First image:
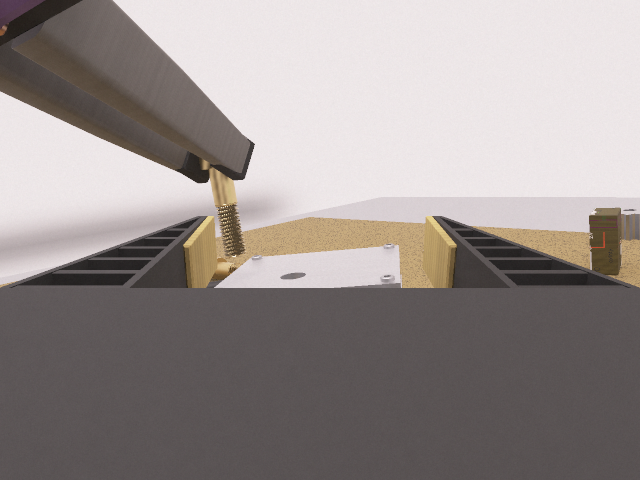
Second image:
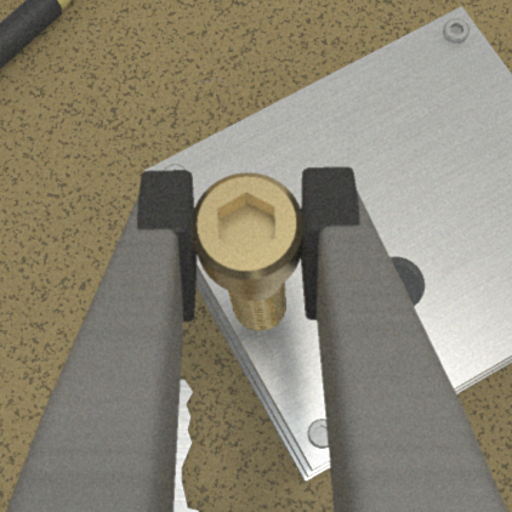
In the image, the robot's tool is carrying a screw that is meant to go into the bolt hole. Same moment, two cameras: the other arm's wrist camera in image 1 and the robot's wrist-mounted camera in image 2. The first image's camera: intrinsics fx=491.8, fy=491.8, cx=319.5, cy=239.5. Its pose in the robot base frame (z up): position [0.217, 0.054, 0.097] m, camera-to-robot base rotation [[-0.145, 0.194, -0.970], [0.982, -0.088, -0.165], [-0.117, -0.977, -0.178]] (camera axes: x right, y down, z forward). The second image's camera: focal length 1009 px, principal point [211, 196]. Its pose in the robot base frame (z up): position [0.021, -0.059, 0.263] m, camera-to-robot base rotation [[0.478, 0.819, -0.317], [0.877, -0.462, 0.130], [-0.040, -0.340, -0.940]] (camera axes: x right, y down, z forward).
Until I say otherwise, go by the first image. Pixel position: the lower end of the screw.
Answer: [235, 255]

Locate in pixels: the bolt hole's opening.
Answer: [293, 275]

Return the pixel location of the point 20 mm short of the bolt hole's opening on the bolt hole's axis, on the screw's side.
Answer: [287, 236]

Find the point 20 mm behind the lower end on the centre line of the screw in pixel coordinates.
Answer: [228, 218]

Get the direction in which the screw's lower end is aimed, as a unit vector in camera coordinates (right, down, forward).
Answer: [0.15, 0.98, 0.15]

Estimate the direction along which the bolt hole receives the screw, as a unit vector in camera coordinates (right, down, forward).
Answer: [0.12, 0.98, 0.18]

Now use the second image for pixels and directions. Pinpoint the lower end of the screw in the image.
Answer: [259, 305]

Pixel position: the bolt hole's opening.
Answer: [396, 283]

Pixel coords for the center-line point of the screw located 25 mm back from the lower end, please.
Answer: [254, 274]

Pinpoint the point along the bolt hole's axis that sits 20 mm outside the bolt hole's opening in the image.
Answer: [408, 259]

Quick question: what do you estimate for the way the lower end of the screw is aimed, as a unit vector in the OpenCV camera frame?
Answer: [0.08, 0.34, 0.94]

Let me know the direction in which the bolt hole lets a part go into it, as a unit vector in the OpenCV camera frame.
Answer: [0.04, 0.34, 0.94]

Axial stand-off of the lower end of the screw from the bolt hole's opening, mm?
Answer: 11.0 mm

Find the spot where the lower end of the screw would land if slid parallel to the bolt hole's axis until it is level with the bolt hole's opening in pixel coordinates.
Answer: [259, 316]

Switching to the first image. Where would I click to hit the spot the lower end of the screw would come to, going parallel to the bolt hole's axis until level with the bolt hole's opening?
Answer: [238, 276]

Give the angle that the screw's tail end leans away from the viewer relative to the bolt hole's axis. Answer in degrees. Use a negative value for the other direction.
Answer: 2

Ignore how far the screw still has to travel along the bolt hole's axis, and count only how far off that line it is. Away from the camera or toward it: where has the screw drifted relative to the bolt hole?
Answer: Away from it

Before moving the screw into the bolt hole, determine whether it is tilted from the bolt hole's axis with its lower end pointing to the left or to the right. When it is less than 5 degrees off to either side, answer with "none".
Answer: none

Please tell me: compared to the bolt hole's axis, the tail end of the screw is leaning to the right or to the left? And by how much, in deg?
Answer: 2 degrees left

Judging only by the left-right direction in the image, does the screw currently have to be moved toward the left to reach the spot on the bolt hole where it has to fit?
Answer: No

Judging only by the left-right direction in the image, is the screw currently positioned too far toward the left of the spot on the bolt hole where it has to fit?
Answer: Yes
